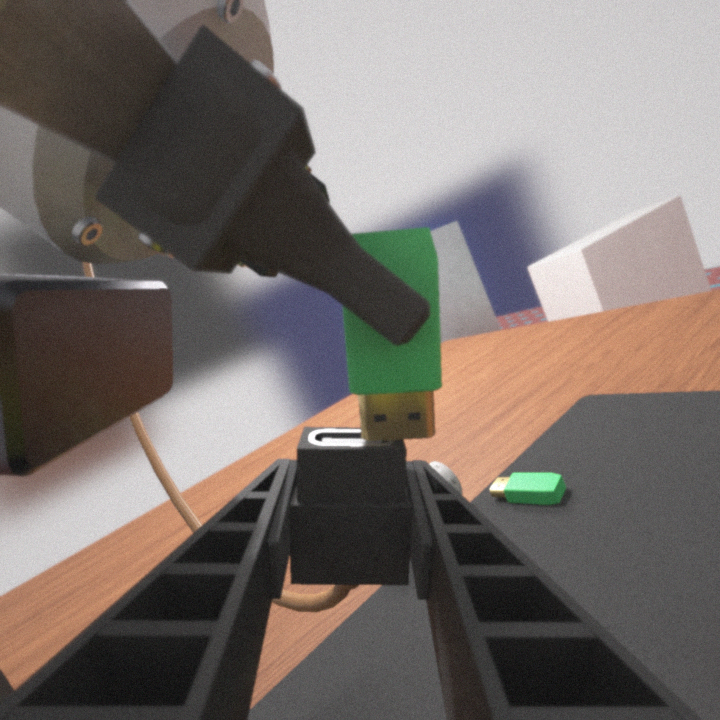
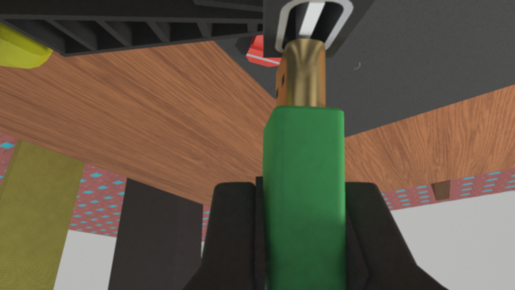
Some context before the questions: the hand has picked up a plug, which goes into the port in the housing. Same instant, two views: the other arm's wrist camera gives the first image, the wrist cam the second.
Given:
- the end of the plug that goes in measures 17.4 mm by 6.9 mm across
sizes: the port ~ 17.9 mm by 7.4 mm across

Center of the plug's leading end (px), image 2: [298, 60]
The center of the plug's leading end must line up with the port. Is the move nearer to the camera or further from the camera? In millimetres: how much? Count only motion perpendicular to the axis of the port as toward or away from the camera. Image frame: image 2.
Nearer, 11 mm
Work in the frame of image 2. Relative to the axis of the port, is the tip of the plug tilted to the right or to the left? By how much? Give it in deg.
Right, 0.8°
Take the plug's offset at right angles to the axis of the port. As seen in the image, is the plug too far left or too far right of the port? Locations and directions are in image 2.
Too far left
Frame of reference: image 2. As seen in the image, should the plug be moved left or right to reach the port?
Right
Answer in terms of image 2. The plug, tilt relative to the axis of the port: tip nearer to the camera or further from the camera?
Further
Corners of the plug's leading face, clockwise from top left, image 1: [362, 430], [433, 427], [436, 438], [360, 442]
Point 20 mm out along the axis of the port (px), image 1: [353, 353]
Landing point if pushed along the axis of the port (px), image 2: [297, 55]
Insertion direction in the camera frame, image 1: [-0.02, 0.98, 0.18]
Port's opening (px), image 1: [352, 437]
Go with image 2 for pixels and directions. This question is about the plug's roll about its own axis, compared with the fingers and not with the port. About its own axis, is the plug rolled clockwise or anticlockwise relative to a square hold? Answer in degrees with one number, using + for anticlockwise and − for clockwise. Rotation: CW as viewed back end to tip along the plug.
-4.1
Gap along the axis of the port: 1 mm
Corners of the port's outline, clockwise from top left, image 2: [291, 0], [349, 0], [319, 52], [280, 52]
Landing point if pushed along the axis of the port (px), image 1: [397, 438]
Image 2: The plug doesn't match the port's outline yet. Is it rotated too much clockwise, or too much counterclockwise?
It's rotated too much clockwise.
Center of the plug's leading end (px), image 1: [397, 434]
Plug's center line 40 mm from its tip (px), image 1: [387, 260]
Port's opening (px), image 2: [308, 31]
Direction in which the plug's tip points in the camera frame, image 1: [0.07, 0.97, 0.21]
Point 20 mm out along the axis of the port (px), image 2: [309, 158]
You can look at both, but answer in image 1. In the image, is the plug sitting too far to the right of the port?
Yes
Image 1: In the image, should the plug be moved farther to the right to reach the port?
No
